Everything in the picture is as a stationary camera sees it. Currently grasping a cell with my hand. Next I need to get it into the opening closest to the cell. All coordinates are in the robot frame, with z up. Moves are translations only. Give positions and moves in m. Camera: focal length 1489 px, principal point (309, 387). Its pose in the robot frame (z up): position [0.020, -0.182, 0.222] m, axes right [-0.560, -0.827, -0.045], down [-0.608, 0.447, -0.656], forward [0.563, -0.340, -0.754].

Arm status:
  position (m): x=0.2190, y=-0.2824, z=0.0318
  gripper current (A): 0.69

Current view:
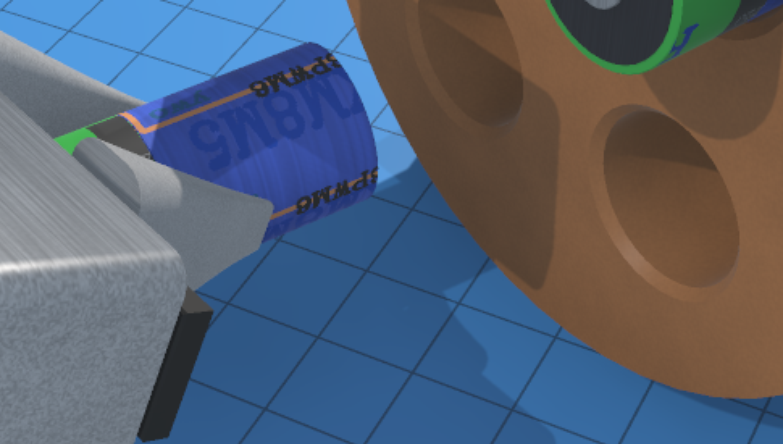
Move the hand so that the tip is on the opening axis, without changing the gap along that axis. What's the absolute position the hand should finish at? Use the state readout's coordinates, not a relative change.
x=0.2175, y=-0.2824, z=0.0364
